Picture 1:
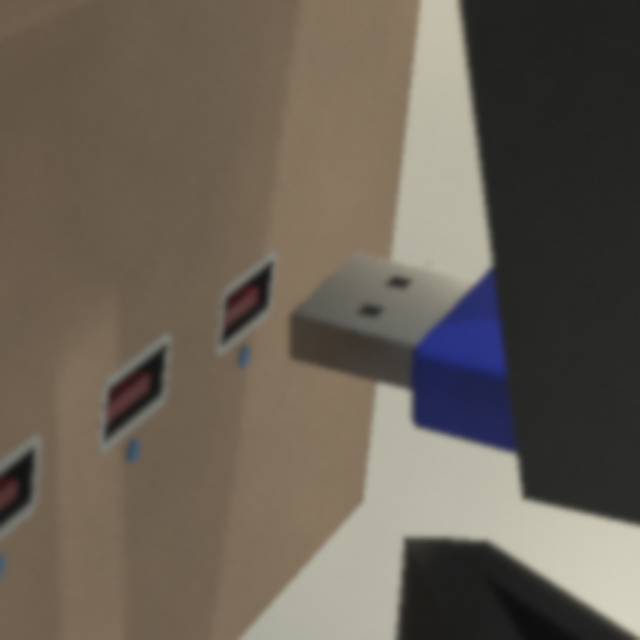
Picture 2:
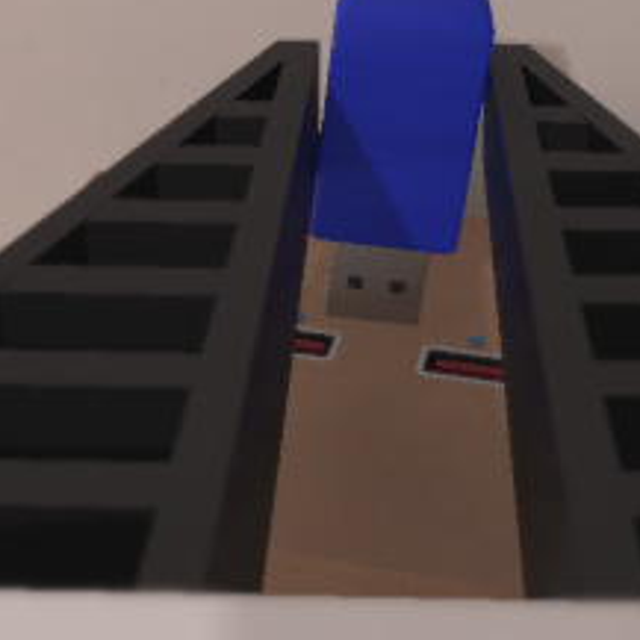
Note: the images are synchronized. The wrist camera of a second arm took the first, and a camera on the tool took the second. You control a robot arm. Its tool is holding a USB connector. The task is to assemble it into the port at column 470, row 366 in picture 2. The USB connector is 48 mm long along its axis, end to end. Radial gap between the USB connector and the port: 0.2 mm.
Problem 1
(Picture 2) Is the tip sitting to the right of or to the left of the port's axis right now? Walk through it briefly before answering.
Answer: Tip at [371, 311], port at [470, 366]
Gap along the axis ≈ 11.1 mm
Pushed straight in, it lands at [370, 382]
Its miss has a component of 99.7 px to the left
Scale that way ≈ 7.59 px/mm
Offset = 99.7 / 7.59 = 13.1 mm
=> left
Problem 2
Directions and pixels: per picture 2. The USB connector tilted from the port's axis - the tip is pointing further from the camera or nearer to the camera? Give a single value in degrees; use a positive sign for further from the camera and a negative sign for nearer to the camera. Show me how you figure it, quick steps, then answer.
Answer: If it were straight, the USB connector would be seen about 55° from end-on
It's seen about 53° from end-on
Its back end leans 55 - 53 = 2° nearer to the camera, so its tip points further from the camera
=> 2
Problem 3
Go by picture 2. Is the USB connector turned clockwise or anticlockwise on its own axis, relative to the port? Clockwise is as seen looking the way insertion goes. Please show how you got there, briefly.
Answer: Across its tip, its midline runs from [324, 305] to [417, 316]
Matched to the port, that would run from [325, 300] to [417, 322]
So it's rolled about 11° anticlockwise
=> anticlockwise
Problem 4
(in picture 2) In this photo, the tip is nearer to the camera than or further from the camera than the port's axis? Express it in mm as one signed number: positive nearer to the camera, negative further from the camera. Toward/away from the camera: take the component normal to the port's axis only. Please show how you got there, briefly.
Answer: Picture 2: tip at [371, 311], port at [470, 366]
Picture 1: tip at [321, 304], port at [135, 391]
Let g be the gap along the axis, d the offset away from picture 2's camera, and s the offset to the right in picture 2
s ≈ -13.1 mm
In picture 2 it looks 5.9 mm out along the axis: 0.79 g + 0.61 d + 0.03 s = 5.9
In picture 1 it looks -10.5 mm across the axis (down is positive): 0.84 d + 0.55 s = -10.5
Solving: g = 11.0 mm, d = -3.9 mm
=> 3.9
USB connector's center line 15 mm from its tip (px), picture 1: [490, 346]
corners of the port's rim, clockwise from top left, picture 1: [106, 388], [167, 341], [162, 395], [102, 444]
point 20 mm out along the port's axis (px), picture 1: [369, 445]
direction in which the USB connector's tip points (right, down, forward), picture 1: [-0.82, -0.24, 0.52]
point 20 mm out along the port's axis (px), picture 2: [476, 236]
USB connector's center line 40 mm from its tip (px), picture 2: [413, 26]
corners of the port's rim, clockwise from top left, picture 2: [428, 348], [519, 361], [515, 385], [421, 371]
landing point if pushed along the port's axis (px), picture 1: [198, 279]
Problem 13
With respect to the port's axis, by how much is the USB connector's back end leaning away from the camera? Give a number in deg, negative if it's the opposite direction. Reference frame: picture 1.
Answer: -6
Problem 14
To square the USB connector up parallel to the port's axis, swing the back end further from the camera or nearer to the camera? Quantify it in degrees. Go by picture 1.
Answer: further, 6°
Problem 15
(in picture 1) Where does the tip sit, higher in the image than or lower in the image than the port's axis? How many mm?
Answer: higher, 10.3 mm
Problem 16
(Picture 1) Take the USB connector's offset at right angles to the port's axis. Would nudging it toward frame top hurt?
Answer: Yes
